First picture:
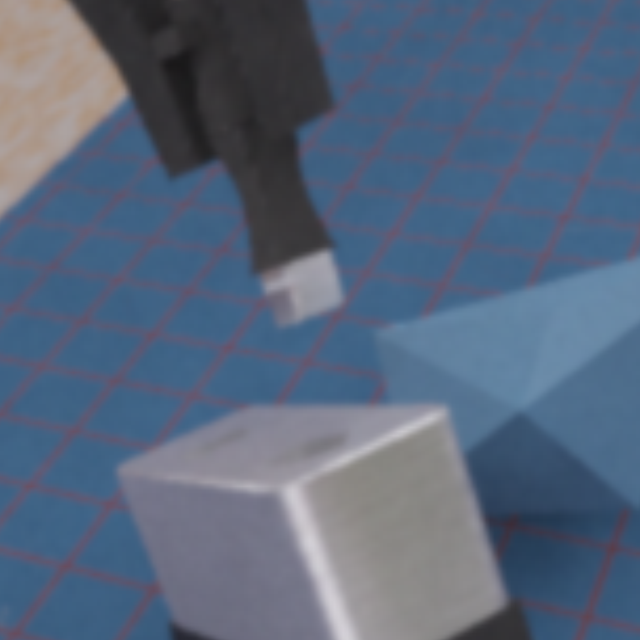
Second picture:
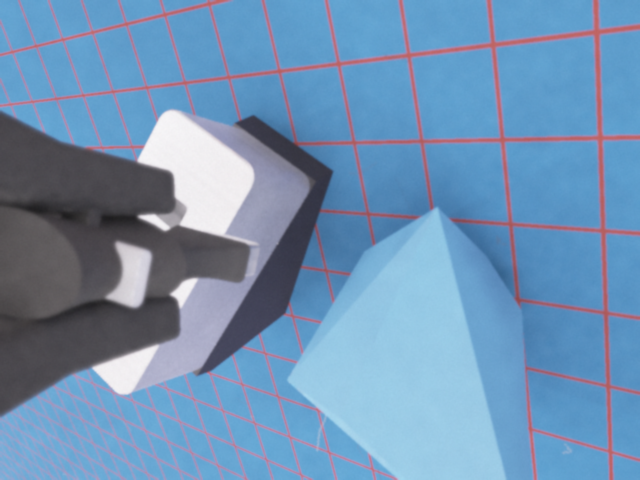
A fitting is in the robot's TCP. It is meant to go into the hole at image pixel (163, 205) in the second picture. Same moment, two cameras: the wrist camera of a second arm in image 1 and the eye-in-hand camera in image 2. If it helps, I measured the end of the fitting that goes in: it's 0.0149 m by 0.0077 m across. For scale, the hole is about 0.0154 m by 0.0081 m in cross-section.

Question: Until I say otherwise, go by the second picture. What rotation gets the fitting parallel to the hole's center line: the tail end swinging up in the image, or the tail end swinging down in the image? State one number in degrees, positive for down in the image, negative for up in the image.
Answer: 1

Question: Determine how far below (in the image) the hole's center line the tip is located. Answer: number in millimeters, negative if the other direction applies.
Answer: 11.9

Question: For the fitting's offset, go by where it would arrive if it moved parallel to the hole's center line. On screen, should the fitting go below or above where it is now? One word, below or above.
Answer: above

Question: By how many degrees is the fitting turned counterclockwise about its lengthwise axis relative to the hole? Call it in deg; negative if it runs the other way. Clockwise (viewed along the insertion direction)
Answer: 21

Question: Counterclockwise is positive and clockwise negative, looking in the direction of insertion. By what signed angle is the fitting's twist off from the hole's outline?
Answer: +21°

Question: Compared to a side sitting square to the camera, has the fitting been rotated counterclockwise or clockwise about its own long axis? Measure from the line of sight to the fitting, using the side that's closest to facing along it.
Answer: Clockwise

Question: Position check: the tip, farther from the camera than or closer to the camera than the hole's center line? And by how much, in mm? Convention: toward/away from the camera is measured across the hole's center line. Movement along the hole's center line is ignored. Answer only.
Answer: Closer, 31.3 mm

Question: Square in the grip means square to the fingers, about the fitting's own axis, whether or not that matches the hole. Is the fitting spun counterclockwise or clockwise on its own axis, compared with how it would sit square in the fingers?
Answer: Clockwise

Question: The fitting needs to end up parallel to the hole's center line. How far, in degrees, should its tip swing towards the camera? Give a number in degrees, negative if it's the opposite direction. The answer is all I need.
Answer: 4

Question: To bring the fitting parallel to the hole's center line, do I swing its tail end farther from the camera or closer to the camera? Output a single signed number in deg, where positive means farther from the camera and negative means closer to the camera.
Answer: 4
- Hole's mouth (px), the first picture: [216, 444]
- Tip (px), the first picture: [311, 314]
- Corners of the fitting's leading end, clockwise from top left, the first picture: [276, 327], [319, 310], [345, 302], [302, 319]
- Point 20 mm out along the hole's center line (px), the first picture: [180, 347]
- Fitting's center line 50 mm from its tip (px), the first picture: [235, 68]
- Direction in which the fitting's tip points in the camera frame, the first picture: [0.32, 0.92, 0.23]
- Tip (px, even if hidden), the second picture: [231, 252]
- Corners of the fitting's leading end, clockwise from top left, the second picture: [208, 230], [260, 244], [254, 274], [202, 260]
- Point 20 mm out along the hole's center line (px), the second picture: [113, 201]
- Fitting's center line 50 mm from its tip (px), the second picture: [85, 258]
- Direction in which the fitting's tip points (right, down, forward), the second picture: [0.34, -0.02, 0.94]
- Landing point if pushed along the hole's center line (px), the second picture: [261, 250]
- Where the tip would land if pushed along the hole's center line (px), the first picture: [334, 382]
